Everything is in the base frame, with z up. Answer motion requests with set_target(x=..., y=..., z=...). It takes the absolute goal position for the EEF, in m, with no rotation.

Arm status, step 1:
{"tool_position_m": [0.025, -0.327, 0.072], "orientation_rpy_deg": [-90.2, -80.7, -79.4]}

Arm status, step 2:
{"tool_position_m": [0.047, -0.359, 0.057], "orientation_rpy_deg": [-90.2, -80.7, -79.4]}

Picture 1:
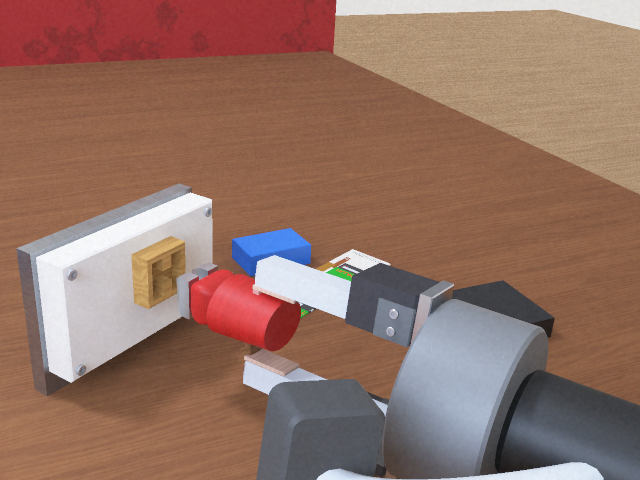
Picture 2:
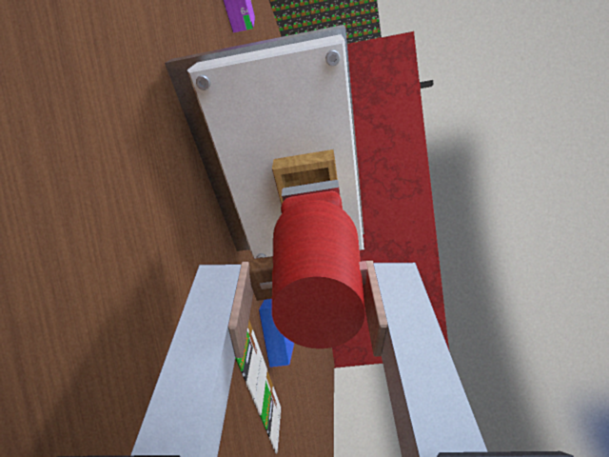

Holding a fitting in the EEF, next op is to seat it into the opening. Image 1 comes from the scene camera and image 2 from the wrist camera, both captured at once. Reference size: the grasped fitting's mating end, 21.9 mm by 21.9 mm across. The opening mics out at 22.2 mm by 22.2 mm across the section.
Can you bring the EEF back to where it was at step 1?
set_target(x=0.025, y=-0.327, z=0.072)
